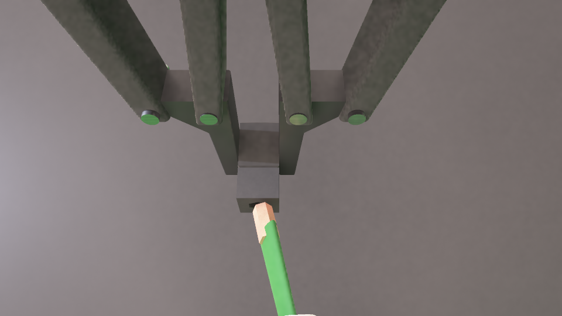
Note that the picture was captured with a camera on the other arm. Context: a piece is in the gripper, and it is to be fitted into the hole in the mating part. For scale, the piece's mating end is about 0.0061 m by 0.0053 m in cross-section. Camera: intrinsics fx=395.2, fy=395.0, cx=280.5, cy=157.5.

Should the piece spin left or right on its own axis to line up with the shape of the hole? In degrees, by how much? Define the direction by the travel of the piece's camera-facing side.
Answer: left, 22 deg
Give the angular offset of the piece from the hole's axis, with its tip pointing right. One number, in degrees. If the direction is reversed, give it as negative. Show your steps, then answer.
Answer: Tip at [262, 208]
30 mm back along its center line: [283, 298]
If it were straight, that would be at [259, 313]
The difference has a component of 22.0 px right
At about 3.83 px/mm, that's 22.0 / 3.83 = 5.7 mm
Its tail end leans asin(5.7 / 30) = 11° that way, so its tip points left
Answer: -11
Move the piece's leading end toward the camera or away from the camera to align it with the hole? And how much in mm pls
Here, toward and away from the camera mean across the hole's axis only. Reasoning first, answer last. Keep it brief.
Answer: Tip at [262, 208], hole at [258, 205]
Gap along the axis ≈ 2.2 mm
Pushed straight in, it lands at [262, 201]
Its miss has a component of 4.0 px toward the camera
Scale that way ≈ 1.08 px/mm
Offset = 4.0 / 1.08 = 3.7 mm
Answer: away, 3.7 mm
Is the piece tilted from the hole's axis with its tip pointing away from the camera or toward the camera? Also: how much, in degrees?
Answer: away, 22 deg
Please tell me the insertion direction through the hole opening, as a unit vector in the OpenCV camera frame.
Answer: [0.00, -0.90, 0.44]
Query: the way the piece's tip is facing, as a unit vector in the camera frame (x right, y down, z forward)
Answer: [-0.21, -0.66, 0.72]
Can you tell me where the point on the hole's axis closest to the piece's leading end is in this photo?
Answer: [258, 212]
